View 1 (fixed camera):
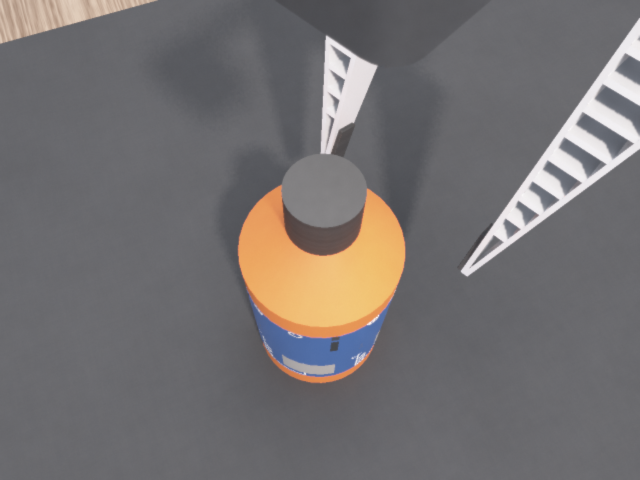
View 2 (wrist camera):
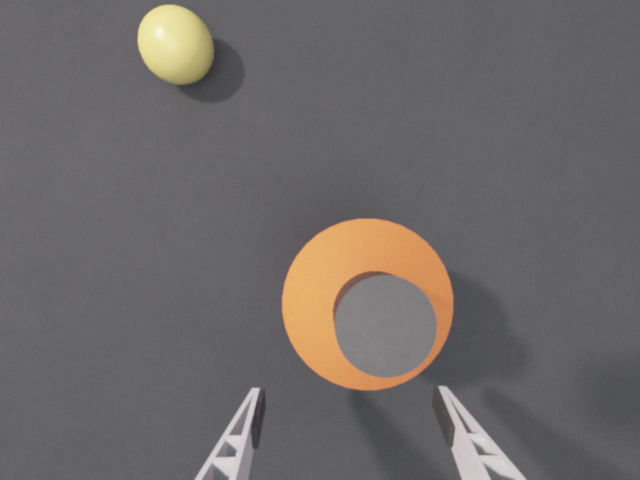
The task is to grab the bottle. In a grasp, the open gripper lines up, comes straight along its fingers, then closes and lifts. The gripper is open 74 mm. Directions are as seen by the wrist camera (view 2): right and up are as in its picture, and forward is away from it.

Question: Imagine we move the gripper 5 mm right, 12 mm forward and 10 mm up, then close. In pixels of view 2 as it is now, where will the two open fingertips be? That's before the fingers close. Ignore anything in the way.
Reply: [278, 365] and [434, 364]

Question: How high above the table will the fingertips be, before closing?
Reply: 67 mm

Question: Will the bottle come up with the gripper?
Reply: No
